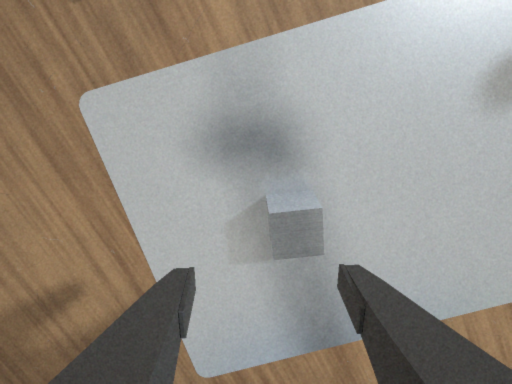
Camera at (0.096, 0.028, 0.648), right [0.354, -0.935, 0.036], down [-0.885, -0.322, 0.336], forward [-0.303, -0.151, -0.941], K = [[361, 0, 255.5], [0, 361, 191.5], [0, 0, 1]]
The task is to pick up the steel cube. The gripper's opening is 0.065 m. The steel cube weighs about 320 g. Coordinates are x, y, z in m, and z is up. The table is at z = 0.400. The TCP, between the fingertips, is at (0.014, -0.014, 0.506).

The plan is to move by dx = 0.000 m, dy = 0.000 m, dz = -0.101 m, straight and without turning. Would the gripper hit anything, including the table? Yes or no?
Yes
